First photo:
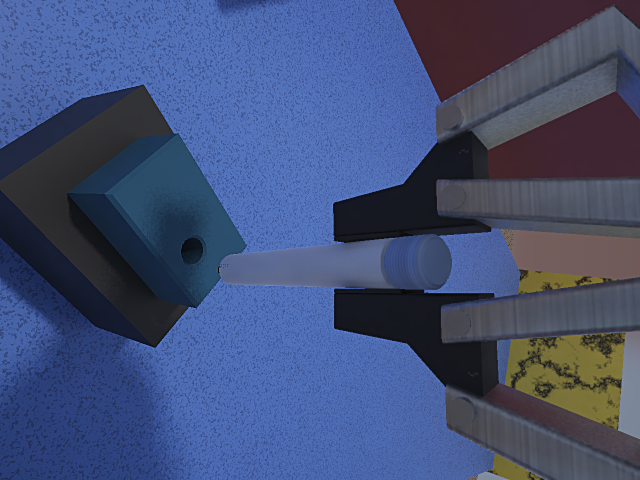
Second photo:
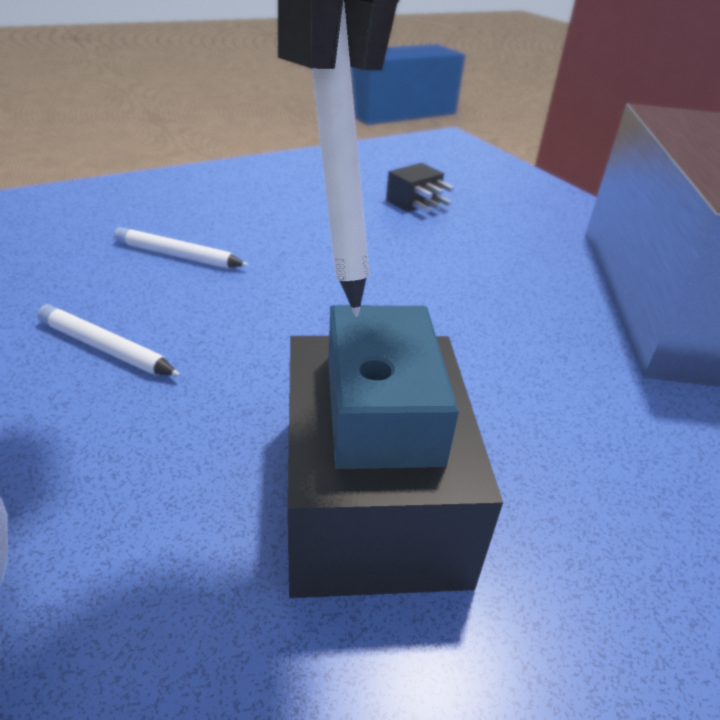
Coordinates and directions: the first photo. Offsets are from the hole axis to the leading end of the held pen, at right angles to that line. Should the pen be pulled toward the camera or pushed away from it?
pushed
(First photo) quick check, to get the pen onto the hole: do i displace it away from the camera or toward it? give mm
away from the camera, 5 mm
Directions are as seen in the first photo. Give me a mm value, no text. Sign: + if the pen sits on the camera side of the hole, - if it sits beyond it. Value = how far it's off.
5
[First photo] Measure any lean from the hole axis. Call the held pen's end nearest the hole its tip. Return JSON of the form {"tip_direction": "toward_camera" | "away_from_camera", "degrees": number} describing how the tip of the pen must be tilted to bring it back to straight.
{"tip_direction": "toward_camera", "degrees": 19}
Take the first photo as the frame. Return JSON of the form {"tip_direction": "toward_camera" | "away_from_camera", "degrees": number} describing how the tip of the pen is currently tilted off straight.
{"tip_direction": "away_from_camera", "degrees": 19}
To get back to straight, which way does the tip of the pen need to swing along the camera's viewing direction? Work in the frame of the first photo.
Toward the camera
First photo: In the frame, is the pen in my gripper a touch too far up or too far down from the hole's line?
down
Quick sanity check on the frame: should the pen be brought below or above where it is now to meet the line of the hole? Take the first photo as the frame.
Above
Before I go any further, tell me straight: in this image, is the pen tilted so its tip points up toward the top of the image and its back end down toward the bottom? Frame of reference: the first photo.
No
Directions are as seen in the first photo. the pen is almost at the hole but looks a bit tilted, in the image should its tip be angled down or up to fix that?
its tip should be angled up.
